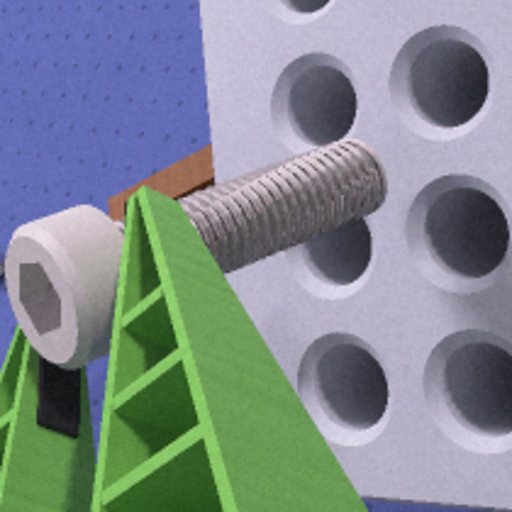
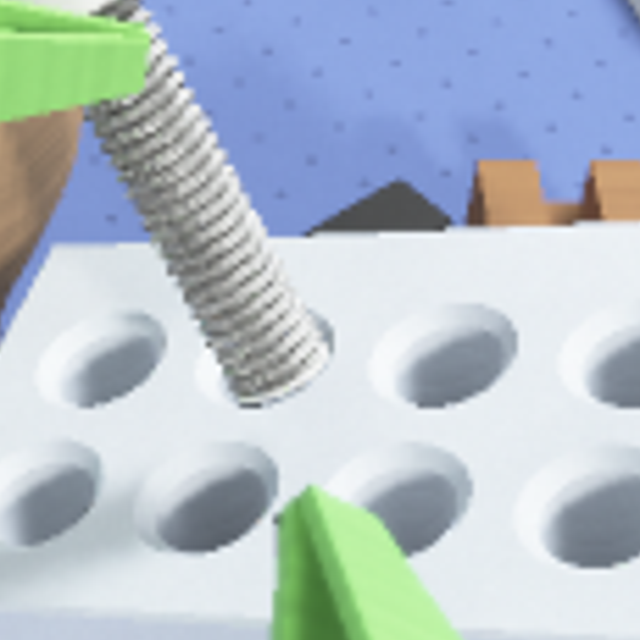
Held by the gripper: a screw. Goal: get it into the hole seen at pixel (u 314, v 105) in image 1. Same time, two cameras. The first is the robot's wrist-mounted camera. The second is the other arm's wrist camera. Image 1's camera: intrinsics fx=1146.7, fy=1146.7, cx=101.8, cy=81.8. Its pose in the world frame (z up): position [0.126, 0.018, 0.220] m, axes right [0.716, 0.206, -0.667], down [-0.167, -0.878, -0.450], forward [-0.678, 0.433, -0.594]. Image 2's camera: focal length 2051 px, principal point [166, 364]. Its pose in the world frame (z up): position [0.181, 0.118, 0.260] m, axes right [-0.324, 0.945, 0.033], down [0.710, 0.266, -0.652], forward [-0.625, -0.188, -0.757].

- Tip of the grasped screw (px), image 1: [359, 175]
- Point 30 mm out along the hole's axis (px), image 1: [198, 93]
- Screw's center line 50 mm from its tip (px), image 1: [84, 282]
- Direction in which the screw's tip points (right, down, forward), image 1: [0.81, -0.22, 0.54]
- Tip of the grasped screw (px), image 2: [283, 376]
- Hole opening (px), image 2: [443, 354]
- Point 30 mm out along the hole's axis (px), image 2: [370, 155]
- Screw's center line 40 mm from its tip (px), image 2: [114, 62]
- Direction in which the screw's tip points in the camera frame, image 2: [0.46, 0.83, 0.31]
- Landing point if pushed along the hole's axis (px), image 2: [308, 433]
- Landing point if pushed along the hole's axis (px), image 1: [391, 176]

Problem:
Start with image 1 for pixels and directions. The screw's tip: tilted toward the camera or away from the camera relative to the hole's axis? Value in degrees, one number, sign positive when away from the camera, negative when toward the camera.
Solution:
-12

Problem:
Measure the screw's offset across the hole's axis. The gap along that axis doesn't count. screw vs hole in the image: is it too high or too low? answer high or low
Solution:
low

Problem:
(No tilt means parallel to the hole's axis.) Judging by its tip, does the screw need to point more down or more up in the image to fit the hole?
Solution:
down

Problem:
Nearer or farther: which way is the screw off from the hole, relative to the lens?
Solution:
Nearer

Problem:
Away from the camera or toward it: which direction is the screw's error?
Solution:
Toward the camera.

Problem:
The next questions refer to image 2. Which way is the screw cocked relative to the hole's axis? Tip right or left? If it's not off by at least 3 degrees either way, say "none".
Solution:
Right

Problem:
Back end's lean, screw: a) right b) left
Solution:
b
